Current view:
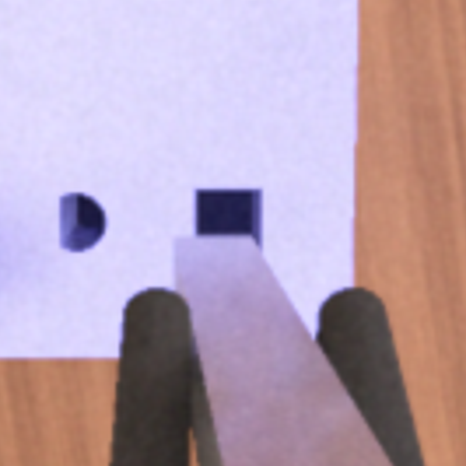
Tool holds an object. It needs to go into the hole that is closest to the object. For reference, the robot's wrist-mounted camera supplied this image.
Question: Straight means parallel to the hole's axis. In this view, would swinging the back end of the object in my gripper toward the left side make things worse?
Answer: No

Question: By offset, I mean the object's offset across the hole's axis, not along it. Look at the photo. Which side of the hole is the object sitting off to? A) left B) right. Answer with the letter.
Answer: A

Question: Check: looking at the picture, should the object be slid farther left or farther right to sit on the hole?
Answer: Farther right

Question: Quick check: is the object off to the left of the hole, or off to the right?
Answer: It's off to the left.
